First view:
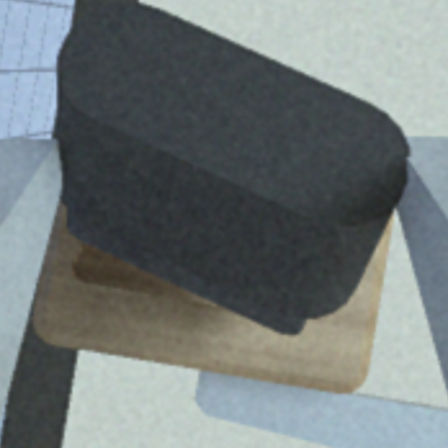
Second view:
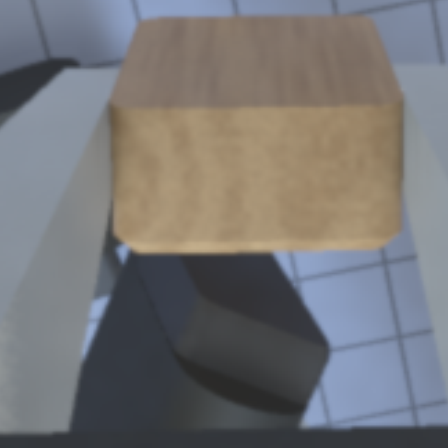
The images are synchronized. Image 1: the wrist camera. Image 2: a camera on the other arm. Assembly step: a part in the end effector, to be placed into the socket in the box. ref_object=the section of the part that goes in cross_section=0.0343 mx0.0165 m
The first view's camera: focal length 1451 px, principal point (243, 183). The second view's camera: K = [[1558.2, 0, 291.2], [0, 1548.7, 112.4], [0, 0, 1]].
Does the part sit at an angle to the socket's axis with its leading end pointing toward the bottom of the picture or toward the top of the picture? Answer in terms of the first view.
down

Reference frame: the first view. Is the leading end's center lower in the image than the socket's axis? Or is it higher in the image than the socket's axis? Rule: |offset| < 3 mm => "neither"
neither

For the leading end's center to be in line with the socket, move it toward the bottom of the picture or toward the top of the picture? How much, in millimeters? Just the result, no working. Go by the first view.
0 mm

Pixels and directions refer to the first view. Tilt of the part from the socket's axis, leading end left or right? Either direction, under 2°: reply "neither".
left

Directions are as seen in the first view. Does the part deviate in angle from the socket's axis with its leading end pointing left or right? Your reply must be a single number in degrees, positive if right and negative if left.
-3

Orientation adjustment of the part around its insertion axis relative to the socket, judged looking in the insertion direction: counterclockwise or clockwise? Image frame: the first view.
counterclockwise

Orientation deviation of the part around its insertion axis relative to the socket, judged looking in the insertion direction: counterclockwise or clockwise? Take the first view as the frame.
clockwise
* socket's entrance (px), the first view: (200, 242)
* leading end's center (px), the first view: (204, 239)
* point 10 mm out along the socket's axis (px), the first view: (203, 239)
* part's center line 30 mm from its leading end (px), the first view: (229, 130)
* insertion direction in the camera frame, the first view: [-0.07, 0.08, 0.99]
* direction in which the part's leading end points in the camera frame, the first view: [-0.12, 0.46, 0.88]
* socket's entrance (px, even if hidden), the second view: (235, 180)
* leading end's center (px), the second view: (236, 269)
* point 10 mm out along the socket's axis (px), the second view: (236, 259)
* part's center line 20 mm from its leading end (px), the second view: (176, 408)
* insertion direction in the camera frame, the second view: [-0.01, -0.97, -0.25]
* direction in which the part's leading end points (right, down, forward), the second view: [0.39, -0.89, -0.23]
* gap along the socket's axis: 11 mm
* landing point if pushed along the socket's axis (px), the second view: (235, 181)
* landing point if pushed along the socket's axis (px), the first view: (200, 242)
